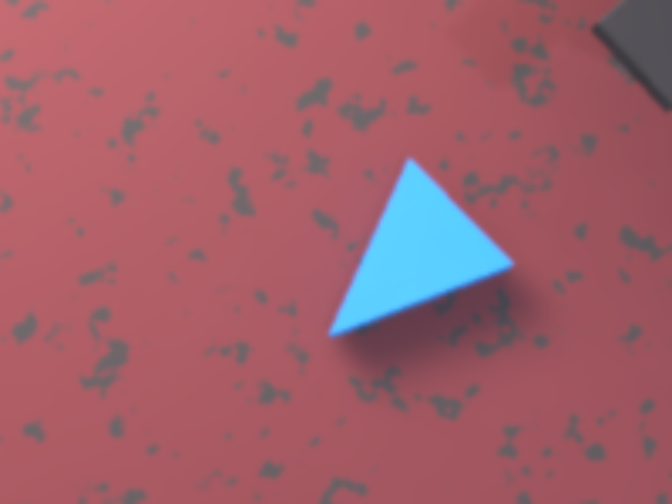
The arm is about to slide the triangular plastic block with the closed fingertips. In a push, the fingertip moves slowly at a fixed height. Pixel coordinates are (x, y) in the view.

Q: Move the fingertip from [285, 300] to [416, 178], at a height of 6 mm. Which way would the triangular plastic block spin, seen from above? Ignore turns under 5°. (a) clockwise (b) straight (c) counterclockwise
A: a
